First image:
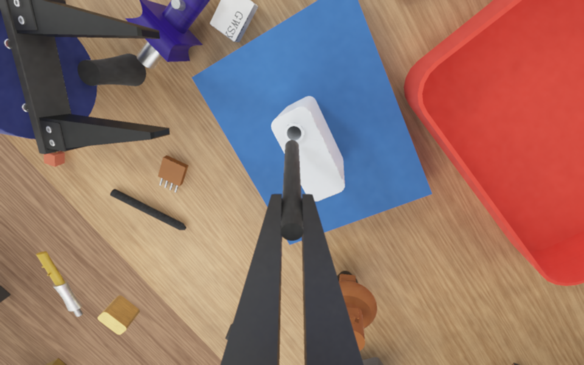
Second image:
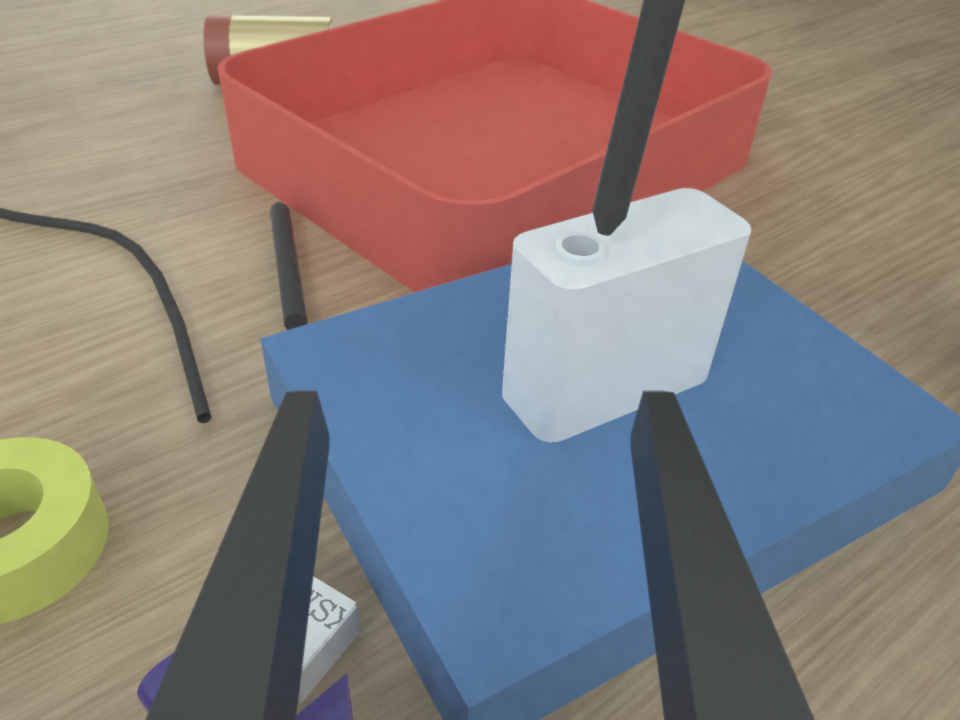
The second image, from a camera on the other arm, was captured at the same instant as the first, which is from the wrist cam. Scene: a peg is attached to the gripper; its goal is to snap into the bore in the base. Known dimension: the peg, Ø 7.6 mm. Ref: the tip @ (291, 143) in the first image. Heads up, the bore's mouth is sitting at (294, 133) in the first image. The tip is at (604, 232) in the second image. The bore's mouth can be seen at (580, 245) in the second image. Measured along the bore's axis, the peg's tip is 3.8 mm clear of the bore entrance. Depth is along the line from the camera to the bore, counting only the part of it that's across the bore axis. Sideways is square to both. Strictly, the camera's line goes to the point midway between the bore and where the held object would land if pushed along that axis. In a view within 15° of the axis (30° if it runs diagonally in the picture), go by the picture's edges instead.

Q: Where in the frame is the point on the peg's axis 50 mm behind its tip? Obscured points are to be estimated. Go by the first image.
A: (291, 190)
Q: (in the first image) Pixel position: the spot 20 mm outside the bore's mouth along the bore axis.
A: (288, 142)
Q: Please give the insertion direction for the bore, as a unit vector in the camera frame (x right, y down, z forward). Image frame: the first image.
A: [0.14, -0.39, 0.91]
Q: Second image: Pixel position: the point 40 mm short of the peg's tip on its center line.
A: (653, 42)
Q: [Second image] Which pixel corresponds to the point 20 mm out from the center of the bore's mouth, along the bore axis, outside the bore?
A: (592, 163)
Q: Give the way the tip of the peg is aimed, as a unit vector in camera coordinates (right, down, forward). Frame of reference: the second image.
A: [-0.15, 0.83, 0.53]
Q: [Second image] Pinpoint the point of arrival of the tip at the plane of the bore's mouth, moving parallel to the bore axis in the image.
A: (601, 247)
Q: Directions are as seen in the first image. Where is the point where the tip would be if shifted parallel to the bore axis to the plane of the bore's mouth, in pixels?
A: (292, 141)
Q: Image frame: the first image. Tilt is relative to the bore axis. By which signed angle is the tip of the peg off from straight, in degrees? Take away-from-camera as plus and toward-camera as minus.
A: -3°
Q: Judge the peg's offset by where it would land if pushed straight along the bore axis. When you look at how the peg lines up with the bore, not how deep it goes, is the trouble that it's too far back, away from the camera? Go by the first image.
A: Yes
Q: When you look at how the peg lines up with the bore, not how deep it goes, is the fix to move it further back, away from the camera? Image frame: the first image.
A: No
